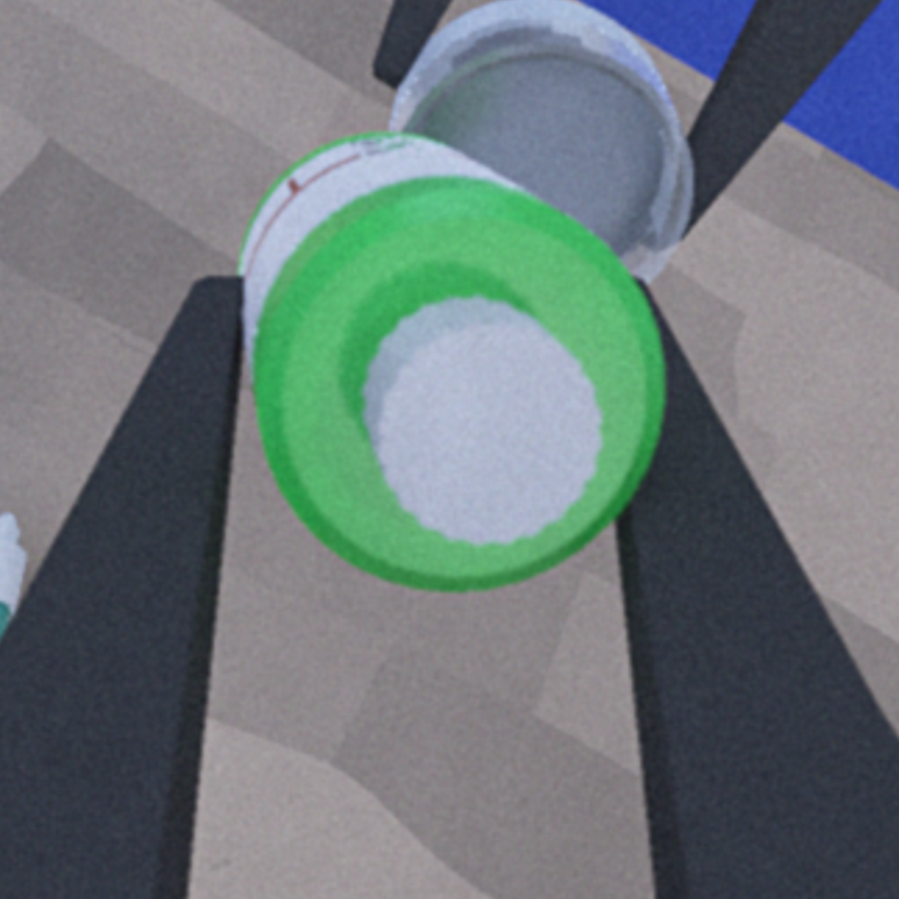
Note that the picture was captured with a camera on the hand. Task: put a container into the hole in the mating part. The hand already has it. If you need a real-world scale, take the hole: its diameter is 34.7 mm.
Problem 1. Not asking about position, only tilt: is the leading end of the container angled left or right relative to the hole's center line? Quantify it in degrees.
8° left
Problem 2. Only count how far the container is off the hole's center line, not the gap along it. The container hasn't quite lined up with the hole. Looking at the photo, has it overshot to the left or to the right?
It has overshot to the left.
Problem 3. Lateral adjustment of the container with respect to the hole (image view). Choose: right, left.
Right
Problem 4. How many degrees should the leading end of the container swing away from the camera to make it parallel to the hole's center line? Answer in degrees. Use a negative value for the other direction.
-14
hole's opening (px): [540, 190]
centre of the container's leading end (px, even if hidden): [381, 274]
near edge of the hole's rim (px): [534, 62]
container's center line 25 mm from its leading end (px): [406, 310]
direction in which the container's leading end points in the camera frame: [-0.13, -0.14, 0.98]
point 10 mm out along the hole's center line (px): [545, 218]
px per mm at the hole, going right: 7.7
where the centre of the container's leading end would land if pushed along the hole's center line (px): [385, 191]
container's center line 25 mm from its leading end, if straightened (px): [377, 368]
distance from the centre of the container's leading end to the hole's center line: 20.1 mm
